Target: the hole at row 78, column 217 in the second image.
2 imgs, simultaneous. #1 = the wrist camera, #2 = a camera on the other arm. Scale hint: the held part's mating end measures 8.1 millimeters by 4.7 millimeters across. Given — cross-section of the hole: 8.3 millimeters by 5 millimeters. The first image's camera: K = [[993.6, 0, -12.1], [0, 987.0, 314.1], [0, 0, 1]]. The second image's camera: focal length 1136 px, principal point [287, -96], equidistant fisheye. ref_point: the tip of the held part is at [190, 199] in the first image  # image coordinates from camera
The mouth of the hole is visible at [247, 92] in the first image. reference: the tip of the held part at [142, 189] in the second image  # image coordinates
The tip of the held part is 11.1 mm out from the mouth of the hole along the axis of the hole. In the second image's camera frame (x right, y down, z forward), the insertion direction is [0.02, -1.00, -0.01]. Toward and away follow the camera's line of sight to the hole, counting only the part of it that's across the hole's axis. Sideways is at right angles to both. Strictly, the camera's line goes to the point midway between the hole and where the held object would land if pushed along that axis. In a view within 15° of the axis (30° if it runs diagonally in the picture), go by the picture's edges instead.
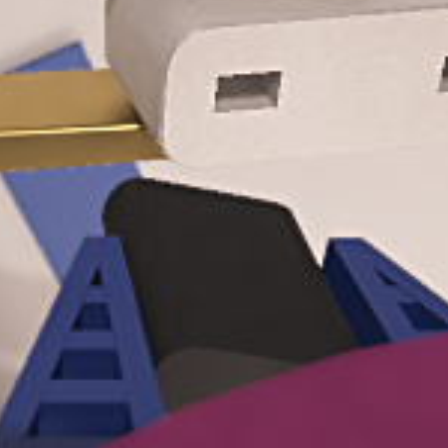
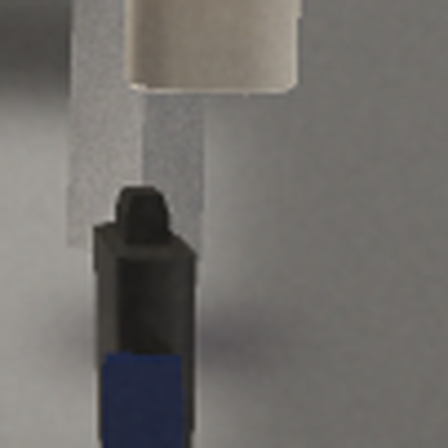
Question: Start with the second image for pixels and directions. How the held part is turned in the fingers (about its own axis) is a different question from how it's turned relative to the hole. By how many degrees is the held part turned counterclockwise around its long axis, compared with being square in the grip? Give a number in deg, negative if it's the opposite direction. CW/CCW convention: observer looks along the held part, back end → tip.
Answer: -11

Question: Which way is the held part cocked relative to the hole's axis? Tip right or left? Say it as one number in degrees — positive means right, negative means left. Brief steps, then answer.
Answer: Tip at [142, 189]
10 mm back along its center line: [142, 275]
If it were straight, that would be at [143, 273]
The difference has a component of 0.8 px left
At about 8.83 px/mm, that's 0.8 / 8.83 = 0.1 mm
Its back end leans asin(0.1 / 10) = 1° that way, so its tip points right
Answer: 1

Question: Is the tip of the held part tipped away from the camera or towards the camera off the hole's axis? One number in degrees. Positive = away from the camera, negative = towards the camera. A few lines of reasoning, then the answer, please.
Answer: Tip at [142, 189]
10 mm back along its center line: [142, 275]
If it were straight, that would be at [143, 273]
The difference has a component of 3.3 px towards the camera
At about 2.87 px/mm, that's 3.3 / 2.87 = 1.1 mm
Its back end leans asin(1.1 / 10) = 6° that way, so its tip points away from the camera
Answer: 6

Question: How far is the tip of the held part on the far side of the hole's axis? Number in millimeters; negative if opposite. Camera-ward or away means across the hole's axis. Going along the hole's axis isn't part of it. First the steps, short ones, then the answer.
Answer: The second image: tip at [142, 189], hole at [217, 78]
The first image: tip at [190, 199], hole at [247, 92]
Let g be the gap along the axis, d the offset away from the second image's camera, and s the offset to the right in the second image
s ≈ -8.6 mm
In the second image it looks 12.6 mm out along the axis: 0.99 g - 0.16 d - 0.01 s = 12.6
In the first image it looks -13.0 mm across the axis (right is positive): 0.71 d + 0.71 s = -13.0
Solving: g = 11.1 mm, d = -9.7 mm
Answer: -9.7

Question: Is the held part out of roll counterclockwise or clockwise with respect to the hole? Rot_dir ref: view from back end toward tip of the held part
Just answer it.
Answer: Clockwise

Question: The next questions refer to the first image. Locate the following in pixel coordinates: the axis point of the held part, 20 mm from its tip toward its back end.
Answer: [225, 291]

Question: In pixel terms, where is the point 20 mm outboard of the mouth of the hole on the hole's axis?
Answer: [310, 162]

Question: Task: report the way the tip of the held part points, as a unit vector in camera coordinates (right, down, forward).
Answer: [-0.02, -0.58, 0.81]

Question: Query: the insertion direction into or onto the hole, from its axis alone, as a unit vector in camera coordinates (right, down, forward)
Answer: [-0.13, -0.57, 0.81]

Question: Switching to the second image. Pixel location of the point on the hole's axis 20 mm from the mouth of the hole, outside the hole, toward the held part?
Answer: [216, 238]

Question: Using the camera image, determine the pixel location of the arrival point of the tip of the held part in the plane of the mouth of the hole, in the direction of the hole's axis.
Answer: [142, 91]

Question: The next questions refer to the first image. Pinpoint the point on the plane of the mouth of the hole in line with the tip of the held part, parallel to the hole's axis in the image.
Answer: [164, 158]
